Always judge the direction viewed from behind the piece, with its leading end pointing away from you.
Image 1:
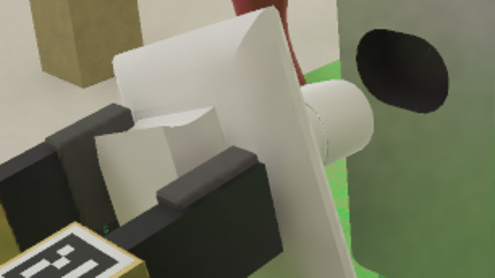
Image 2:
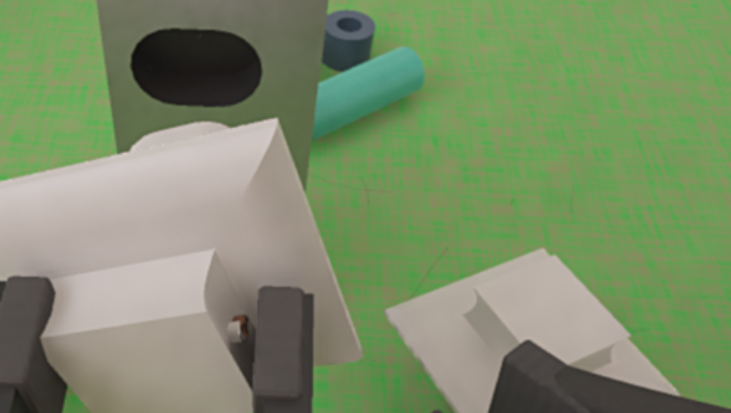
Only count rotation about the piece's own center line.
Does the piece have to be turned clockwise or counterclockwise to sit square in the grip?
clockwise
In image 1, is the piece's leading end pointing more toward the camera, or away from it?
away
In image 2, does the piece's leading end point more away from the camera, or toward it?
away
